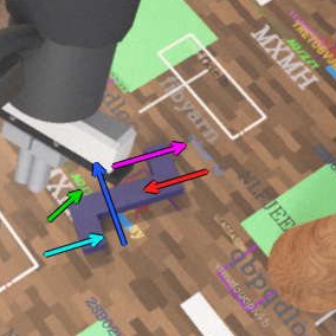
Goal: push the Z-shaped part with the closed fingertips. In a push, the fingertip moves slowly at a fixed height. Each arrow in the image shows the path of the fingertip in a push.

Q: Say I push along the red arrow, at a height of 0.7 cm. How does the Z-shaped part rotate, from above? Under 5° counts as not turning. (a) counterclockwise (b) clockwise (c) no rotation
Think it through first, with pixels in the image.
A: The push goes from [206, 171] to [146, 189].
In the image, it goes mostly left.
The center of mass is at [125, 197].
The push's line passes through the center of mass.
Pushing left, through the center of mass, slides it with almost no turn.
Answer: c
